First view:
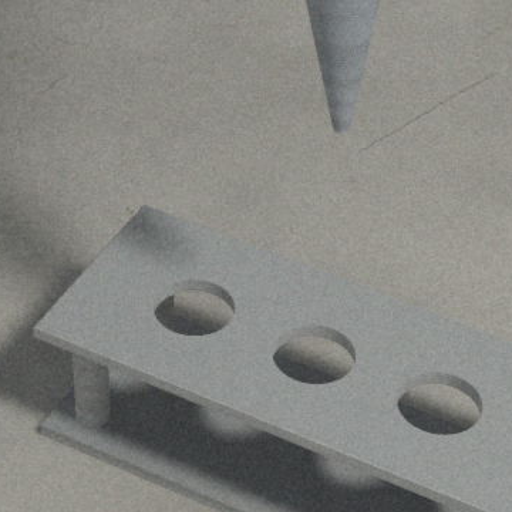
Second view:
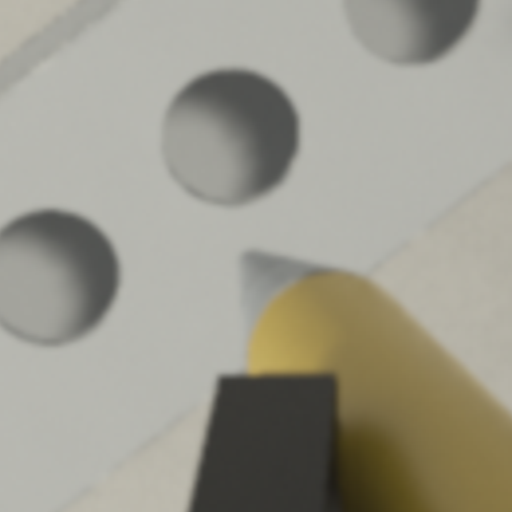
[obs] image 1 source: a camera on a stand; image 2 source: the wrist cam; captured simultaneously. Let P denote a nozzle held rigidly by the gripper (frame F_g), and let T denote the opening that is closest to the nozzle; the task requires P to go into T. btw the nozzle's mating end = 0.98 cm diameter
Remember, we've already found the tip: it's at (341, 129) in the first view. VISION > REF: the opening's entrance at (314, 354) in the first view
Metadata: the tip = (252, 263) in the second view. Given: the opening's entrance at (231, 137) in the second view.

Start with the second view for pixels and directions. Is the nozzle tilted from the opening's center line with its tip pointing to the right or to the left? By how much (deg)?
10 deg left
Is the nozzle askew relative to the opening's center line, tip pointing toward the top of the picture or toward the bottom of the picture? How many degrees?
1 deg up
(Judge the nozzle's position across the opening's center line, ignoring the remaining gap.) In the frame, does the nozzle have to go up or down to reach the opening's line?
It has to go up in the frame.
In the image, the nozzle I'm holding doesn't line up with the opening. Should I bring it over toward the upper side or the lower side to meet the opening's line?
upper
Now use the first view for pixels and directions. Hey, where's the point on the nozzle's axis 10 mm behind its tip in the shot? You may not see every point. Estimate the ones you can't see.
(342, 51)
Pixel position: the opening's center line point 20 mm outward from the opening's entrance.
(324, 241)
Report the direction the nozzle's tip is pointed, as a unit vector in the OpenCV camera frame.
[0.03, 0.79, 0.61]
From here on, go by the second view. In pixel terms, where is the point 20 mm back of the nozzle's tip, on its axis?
(327, 351)
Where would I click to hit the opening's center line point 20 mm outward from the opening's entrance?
(241, 192)
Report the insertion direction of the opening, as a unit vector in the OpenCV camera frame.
[-0.05, -0.13, 0.99]
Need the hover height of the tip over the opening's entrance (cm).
3.7
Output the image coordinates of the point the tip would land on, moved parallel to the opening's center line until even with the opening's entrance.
(231, 148)
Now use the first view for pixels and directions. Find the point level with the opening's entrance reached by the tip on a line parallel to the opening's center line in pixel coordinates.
(320, 352)
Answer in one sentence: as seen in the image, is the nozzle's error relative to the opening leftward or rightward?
Its error is rightward.
